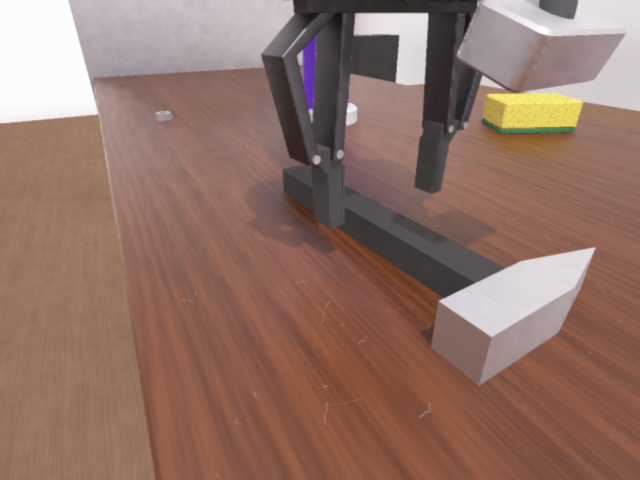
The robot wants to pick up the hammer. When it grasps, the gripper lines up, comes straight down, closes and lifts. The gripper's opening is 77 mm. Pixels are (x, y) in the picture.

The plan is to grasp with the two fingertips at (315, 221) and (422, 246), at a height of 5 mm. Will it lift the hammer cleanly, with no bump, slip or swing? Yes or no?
No
